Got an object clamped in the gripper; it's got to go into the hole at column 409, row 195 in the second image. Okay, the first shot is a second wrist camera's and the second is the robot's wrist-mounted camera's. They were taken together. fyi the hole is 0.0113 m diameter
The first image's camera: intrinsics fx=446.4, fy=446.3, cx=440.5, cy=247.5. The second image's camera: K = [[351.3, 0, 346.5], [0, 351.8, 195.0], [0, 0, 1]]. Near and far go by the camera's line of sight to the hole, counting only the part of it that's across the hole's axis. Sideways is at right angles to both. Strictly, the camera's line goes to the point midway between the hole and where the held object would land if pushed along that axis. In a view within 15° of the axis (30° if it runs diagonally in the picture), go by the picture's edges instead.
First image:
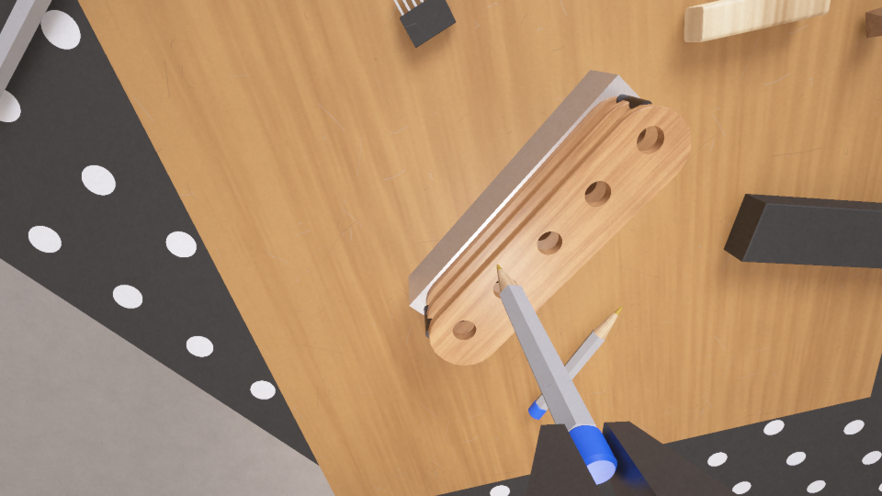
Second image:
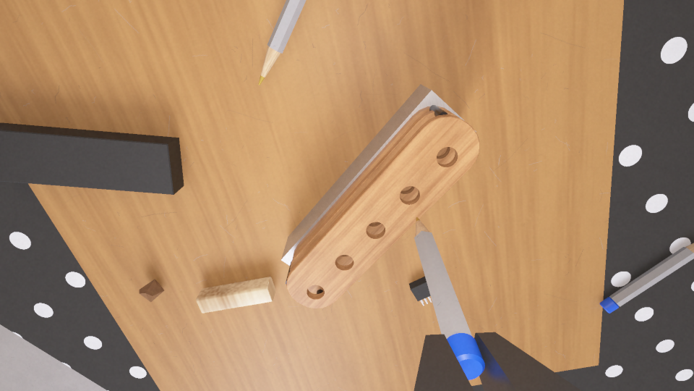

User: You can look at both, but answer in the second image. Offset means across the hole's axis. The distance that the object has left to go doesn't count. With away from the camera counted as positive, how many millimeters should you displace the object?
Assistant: -13.8 mm
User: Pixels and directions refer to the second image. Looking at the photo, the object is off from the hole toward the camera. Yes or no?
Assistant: No
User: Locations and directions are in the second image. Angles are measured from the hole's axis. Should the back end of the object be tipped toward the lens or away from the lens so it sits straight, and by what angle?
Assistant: Away from the lens, 2°
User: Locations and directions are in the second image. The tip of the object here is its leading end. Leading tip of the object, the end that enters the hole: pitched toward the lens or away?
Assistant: Away
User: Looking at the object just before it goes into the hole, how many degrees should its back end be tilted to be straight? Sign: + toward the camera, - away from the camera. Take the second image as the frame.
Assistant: -2°
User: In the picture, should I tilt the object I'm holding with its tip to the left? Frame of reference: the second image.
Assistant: Yes
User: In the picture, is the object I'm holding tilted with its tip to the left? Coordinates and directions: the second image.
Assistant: No
